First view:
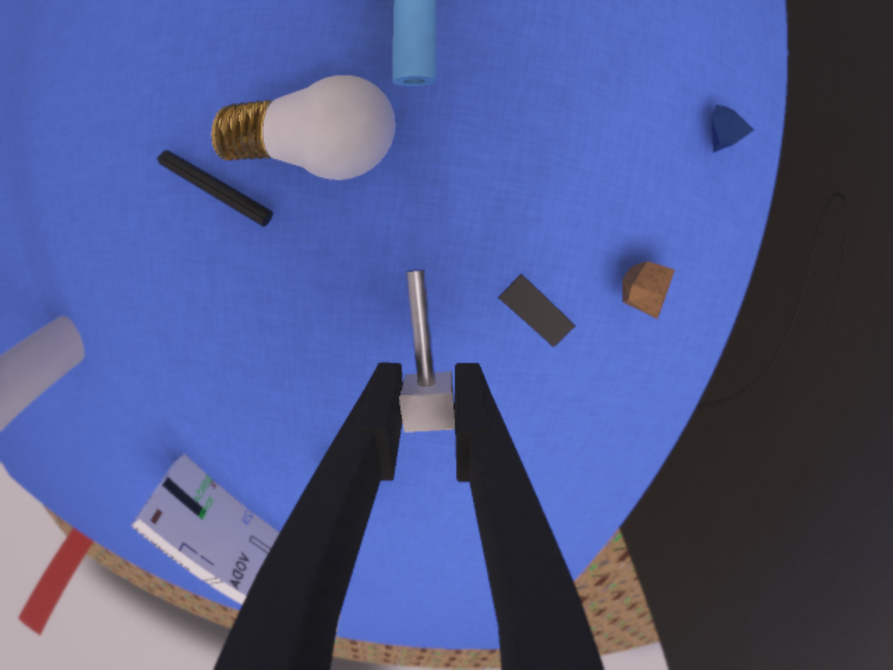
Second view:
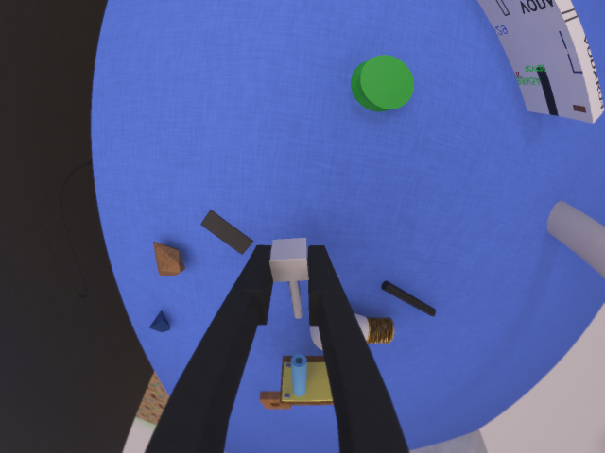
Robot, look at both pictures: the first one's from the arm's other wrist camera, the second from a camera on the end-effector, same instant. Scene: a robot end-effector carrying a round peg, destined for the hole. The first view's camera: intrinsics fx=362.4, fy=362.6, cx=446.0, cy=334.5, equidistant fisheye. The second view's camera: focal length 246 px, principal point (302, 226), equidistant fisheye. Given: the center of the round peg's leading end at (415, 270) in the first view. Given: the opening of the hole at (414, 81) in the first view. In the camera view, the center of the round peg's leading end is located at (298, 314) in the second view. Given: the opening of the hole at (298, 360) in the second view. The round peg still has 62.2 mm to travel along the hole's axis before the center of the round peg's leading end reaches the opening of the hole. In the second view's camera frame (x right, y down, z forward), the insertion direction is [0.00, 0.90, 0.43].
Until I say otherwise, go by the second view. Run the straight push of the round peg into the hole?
Not yet. Tilt the round peg's back end 4.6° right and 6.5° away from the camera, pivoting on its leading end. Move the round peg 4 mm away from the camera. Then push it straight in.
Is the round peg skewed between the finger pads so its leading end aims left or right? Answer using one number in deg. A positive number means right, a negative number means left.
4.5
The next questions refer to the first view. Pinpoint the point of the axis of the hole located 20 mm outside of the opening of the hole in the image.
(414, 140)
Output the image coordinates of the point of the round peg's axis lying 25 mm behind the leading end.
(422, 342)
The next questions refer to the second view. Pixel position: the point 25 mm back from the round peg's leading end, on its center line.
(294, 289)
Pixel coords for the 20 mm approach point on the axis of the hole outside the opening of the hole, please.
(298, 347)
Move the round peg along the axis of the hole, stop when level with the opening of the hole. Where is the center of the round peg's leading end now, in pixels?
(299, 364)
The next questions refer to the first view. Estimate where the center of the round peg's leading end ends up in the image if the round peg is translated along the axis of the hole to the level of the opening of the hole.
(412, 78)
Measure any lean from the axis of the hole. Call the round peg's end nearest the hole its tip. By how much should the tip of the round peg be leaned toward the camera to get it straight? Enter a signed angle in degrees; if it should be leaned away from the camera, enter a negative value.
6.9°
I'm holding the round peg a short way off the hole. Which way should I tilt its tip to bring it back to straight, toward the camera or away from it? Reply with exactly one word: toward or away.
toward
